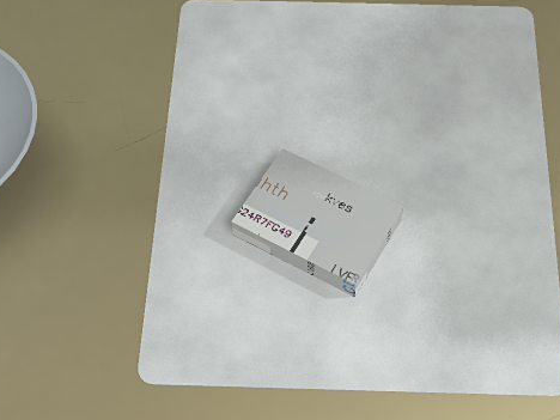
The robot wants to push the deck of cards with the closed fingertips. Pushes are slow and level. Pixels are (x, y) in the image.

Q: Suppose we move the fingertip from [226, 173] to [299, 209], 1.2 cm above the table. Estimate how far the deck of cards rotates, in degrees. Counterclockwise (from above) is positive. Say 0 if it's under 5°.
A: 0
